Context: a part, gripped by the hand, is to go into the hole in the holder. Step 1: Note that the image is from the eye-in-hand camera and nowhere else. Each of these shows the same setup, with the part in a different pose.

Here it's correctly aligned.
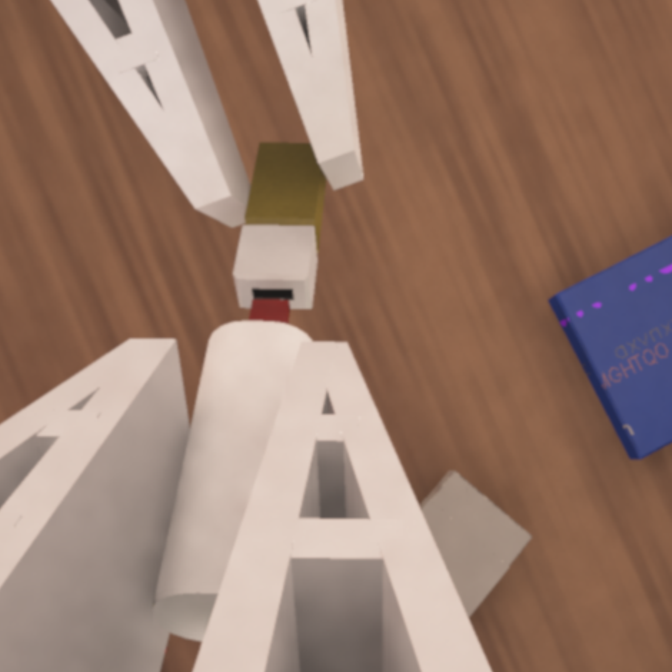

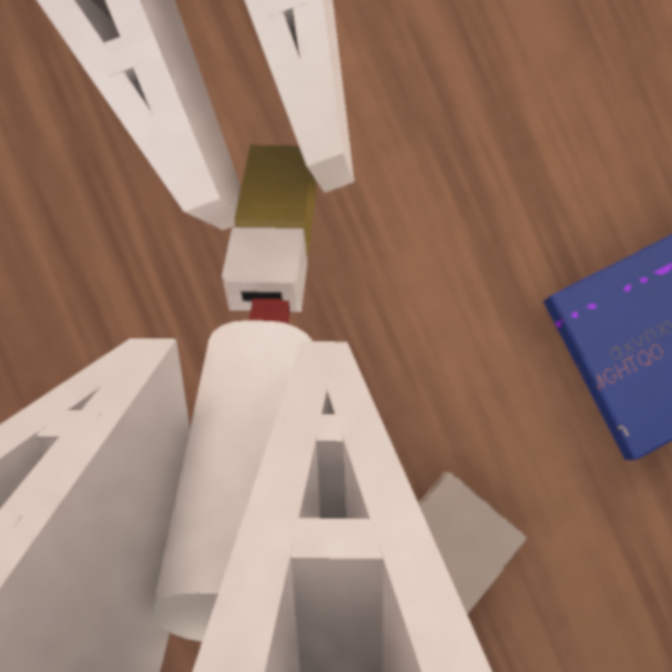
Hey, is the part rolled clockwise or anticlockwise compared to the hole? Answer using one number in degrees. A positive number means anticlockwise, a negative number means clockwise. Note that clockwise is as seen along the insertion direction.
0.0

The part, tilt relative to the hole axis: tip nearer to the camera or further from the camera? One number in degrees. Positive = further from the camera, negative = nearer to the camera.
0.0

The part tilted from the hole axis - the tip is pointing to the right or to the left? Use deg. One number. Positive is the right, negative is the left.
0.0
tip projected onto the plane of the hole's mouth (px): (272, 294)

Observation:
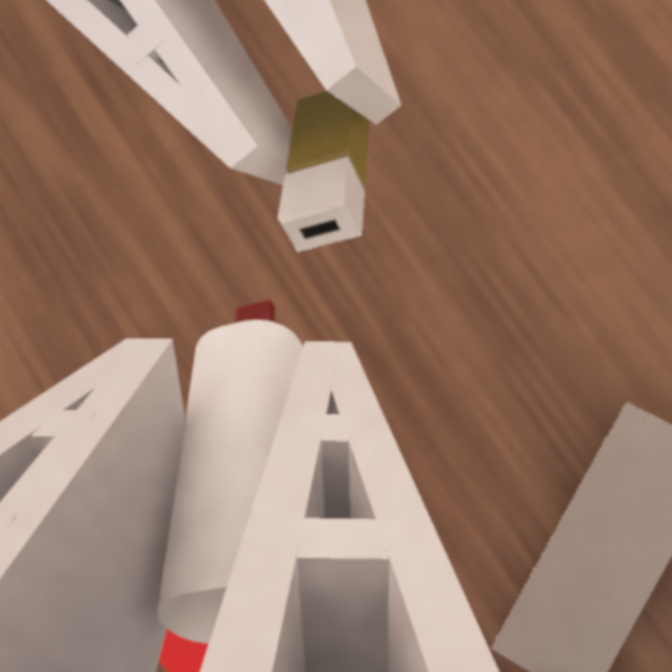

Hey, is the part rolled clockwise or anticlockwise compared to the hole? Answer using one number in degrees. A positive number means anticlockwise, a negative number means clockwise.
-4.1

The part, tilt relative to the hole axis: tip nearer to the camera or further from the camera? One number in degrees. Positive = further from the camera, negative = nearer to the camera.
2.2

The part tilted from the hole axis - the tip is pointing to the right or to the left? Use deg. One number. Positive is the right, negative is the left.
-3.3
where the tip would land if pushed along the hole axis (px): (266, 248)

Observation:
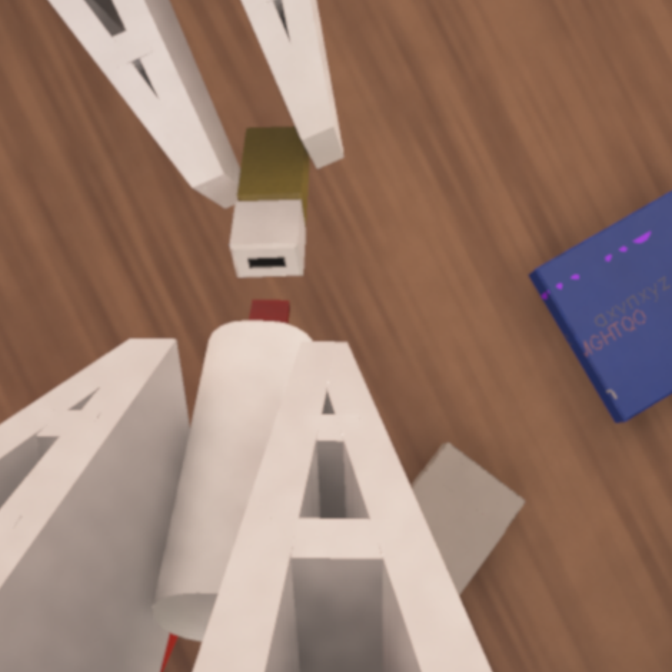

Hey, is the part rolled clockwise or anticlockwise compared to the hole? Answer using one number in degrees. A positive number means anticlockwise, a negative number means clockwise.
-1.7

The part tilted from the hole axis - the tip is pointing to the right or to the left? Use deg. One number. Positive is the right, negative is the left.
2.7
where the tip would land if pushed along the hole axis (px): (277, 236)

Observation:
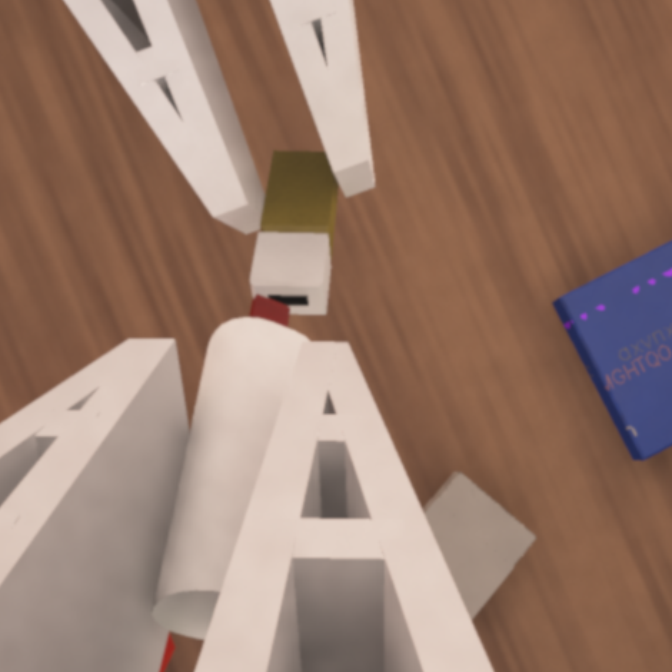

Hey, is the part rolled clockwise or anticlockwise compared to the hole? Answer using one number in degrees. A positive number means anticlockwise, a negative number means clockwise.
-30.5

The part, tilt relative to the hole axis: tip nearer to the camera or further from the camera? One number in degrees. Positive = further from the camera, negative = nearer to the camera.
0.0

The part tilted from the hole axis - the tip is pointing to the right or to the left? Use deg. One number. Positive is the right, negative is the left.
0.0
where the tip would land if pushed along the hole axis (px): (273, 288)

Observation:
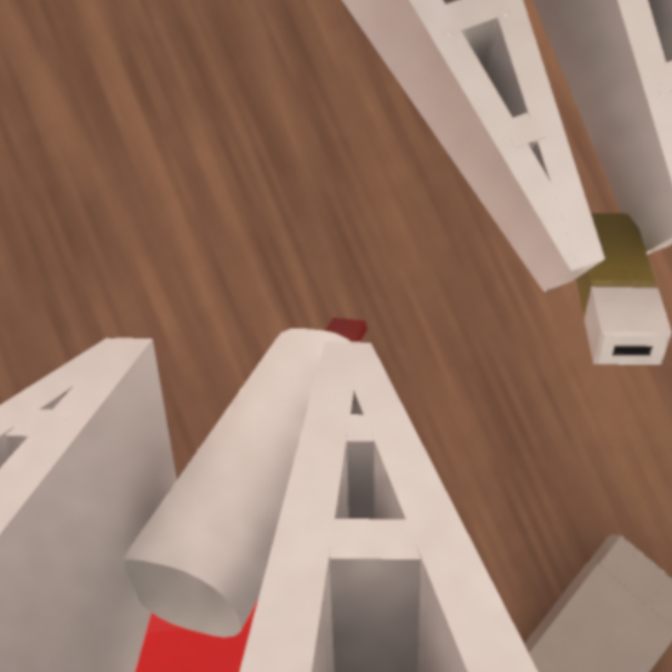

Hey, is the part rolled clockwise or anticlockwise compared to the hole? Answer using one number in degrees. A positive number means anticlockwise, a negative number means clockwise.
11.5

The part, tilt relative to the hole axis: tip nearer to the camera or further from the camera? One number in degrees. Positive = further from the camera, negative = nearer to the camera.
3.1

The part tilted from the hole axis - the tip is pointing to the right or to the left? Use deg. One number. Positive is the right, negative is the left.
19.2
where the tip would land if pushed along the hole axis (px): (351, 310)
